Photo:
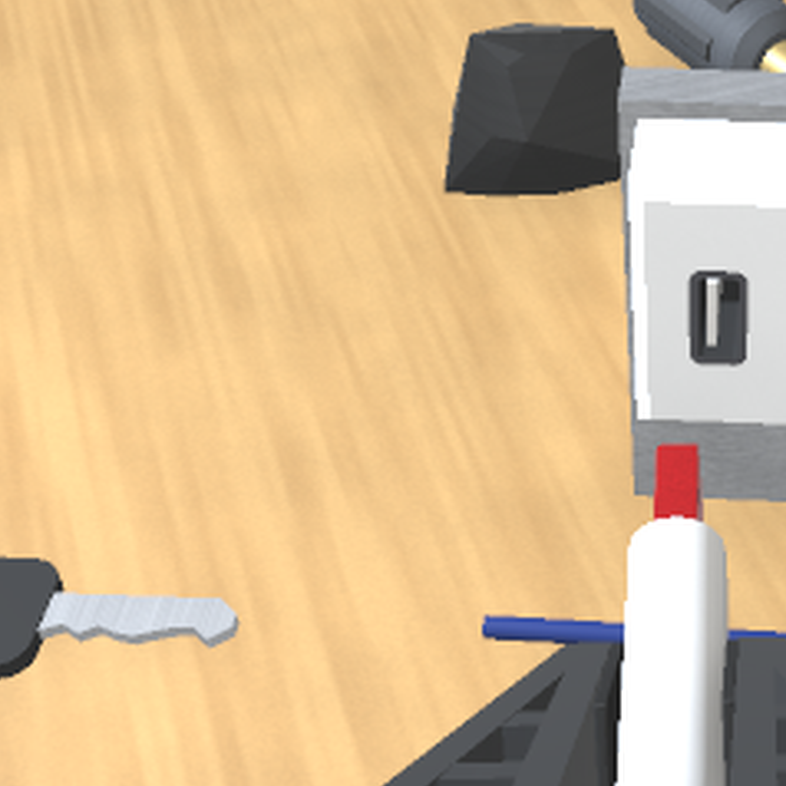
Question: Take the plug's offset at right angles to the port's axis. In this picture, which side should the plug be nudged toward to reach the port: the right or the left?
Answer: It should be nudged toward the right.

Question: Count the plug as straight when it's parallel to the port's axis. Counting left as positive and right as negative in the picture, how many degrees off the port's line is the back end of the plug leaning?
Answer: -2.8°

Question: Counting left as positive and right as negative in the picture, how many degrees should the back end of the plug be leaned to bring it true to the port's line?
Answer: 2.8°

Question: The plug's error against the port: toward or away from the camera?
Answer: Toward

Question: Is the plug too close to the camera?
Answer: Yes.

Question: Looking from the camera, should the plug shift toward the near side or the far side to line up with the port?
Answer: Far side
